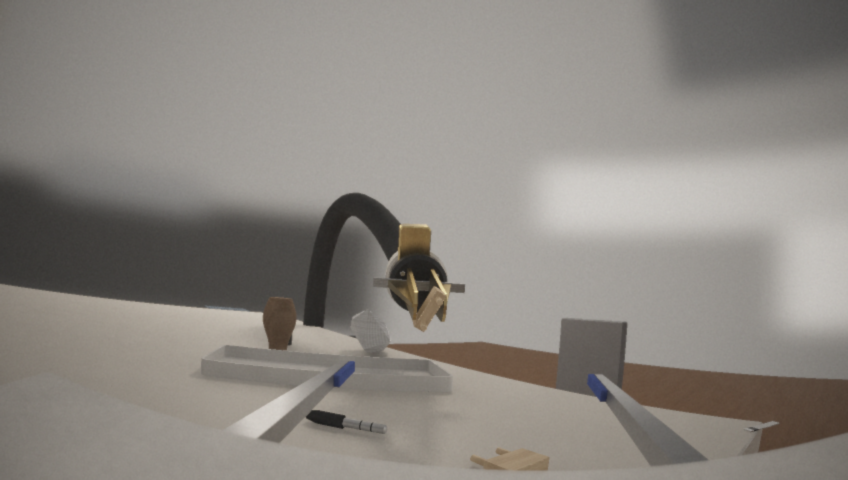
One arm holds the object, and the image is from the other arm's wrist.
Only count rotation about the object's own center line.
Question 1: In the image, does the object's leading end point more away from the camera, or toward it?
Toward

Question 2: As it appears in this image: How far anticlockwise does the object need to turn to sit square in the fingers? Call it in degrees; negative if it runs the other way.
27

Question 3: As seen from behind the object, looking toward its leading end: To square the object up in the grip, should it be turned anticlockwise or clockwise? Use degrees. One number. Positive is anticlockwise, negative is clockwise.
-27
